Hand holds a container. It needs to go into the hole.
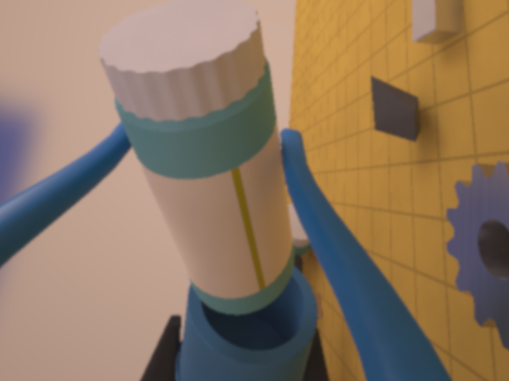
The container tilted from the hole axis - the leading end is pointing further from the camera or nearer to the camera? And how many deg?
further, 17°

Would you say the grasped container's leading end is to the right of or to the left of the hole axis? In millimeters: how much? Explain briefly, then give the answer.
Leading end at [242, 259], hole at [253, 296]
Gap along the axis ≈ 15.9 mm
Pushed straight in, it lands at [236, 292]
Its miss has a component of 17.3 px to the left
Scale that way ≈ 2.66 px/mm
Offset = 17.3 / 2.66 = 6.5 mm
So: left, 6.5 mm

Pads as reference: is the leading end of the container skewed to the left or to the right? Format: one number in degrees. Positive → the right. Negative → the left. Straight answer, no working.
+15

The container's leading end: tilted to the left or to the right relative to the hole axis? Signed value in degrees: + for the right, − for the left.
+13
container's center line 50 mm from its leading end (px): [216, 165]
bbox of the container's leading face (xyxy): [195, 218, 288, 310]
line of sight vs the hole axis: 41°
